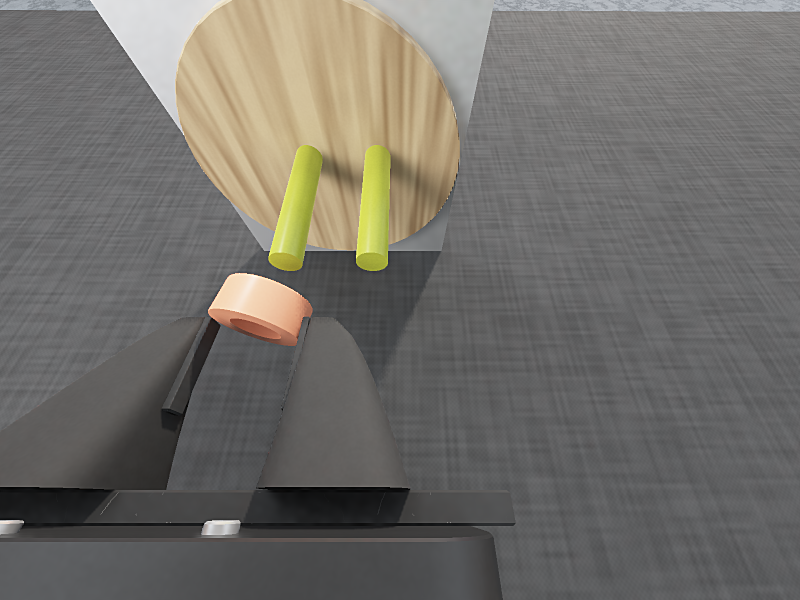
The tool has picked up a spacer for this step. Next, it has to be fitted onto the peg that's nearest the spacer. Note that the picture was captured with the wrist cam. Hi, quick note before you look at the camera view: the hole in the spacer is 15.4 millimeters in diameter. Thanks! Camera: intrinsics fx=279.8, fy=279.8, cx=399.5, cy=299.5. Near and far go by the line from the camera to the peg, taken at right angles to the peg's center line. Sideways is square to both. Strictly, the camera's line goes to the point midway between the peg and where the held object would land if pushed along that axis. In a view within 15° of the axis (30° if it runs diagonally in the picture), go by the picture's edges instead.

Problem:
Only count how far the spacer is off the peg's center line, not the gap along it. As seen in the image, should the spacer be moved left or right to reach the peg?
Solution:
Right

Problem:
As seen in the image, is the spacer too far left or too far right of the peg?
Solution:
Too far left

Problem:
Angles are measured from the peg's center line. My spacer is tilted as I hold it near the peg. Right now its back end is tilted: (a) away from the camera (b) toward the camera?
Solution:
a

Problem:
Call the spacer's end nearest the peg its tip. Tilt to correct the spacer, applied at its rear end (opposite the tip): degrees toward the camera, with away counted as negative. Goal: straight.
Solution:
6°

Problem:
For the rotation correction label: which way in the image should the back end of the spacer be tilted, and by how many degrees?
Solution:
Right, 11°

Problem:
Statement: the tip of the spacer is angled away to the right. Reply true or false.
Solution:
true

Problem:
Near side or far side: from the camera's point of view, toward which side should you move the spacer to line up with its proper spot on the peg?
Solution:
Near side

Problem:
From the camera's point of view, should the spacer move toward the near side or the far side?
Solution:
Toward the near side.
